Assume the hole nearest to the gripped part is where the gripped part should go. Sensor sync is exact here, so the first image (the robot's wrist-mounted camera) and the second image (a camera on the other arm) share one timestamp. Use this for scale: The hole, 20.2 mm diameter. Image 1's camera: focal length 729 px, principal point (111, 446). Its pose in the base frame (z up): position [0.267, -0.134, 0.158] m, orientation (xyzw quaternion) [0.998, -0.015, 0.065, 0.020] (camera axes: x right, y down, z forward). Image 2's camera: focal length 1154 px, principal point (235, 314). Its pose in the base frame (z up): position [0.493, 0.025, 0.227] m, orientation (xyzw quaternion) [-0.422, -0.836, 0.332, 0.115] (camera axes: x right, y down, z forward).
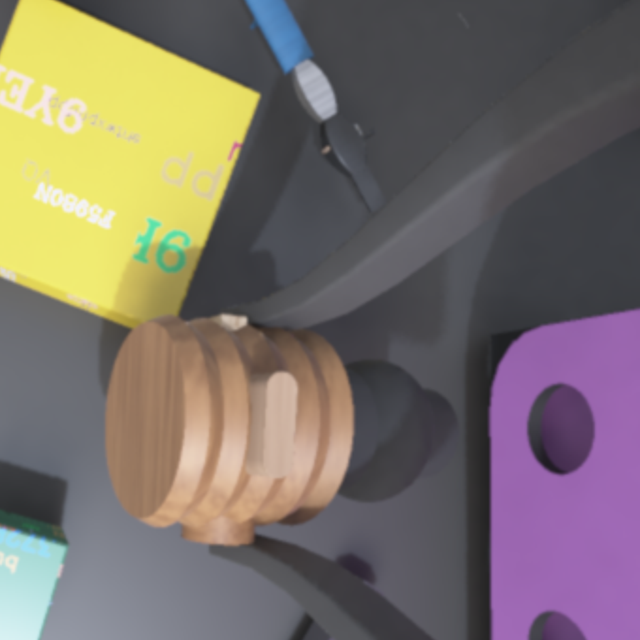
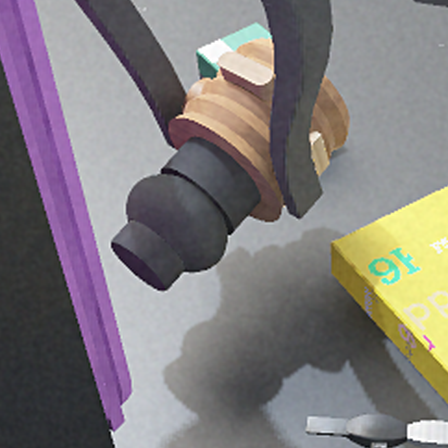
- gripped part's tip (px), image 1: (424, 433)
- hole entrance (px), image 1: (558, 429)
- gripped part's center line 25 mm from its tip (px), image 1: (331, 429)
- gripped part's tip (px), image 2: (137, 267)
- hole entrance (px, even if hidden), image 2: (59, 326)
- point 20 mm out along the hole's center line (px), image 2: (112, 277)
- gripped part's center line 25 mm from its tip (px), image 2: (198, 200)
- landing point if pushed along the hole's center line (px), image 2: (62, 337)
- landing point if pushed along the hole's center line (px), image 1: (544, 429)
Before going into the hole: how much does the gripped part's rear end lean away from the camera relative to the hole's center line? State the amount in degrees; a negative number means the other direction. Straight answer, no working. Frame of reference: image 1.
-14
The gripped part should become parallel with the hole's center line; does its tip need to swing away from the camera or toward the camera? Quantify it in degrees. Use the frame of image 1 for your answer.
14 degrees toward
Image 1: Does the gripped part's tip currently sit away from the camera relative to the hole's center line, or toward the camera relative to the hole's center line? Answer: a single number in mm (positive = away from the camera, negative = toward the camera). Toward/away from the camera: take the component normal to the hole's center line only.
+4
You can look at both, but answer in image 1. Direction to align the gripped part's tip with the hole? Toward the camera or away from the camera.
toward
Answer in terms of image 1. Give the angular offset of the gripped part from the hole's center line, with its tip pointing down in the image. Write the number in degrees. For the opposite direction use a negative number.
+4
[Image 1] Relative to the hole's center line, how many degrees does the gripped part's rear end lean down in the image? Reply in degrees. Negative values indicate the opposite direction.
-4
